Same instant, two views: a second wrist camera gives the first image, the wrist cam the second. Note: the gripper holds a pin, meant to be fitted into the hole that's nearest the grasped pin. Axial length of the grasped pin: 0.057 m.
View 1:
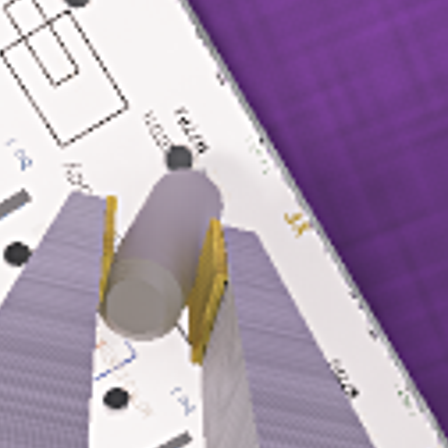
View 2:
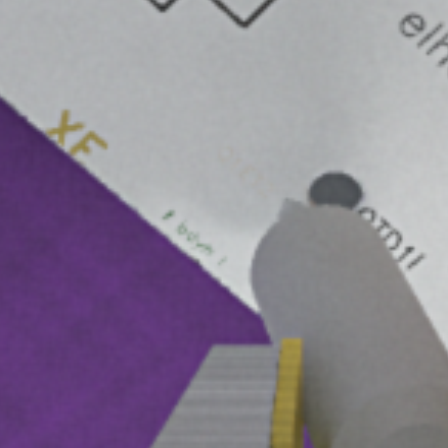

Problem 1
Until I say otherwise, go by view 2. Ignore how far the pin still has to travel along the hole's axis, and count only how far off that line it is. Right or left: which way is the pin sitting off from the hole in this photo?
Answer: left
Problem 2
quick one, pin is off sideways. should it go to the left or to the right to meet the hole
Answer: to the right
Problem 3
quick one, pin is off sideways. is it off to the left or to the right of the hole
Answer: to the left
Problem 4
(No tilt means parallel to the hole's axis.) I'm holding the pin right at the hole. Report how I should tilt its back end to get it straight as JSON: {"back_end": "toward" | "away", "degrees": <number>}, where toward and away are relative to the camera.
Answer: {"back_end": "away", "degrees": 8}
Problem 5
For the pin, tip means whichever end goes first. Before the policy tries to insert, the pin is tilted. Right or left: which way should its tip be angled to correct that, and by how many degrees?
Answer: Right, 11 degrees
